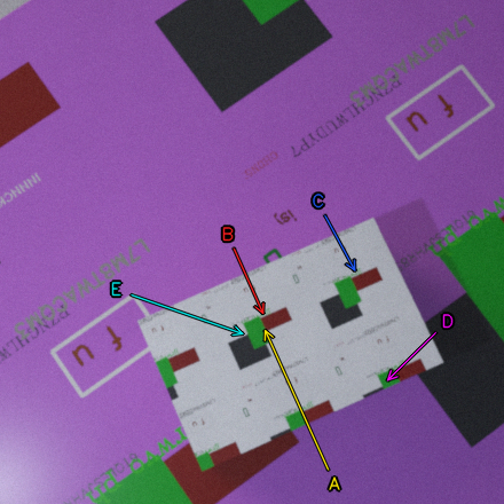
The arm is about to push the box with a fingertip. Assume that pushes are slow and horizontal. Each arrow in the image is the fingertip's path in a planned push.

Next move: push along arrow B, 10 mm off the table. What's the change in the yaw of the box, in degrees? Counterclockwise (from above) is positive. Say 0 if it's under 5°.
0
